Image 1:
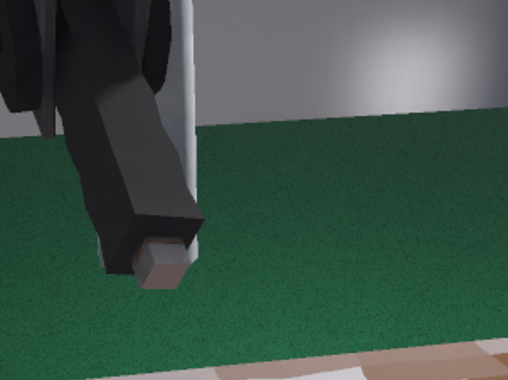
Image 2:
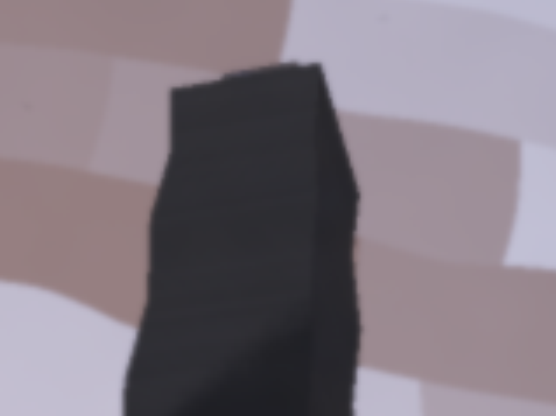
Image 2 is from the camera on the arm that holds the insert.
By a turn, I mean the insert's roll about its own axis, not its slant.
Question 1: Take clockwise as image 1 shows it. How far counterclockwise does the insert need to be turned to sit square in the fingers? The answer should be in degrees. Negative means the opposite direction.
15
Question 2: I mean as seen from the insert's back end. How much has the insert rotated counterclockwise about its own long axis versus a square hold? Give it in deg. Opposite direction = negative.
15
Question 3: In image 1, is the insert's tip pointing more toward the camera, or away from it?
Toward
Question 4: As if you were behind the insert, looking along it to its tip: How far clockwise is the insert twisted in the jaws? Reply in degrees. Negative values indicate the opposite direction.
-15
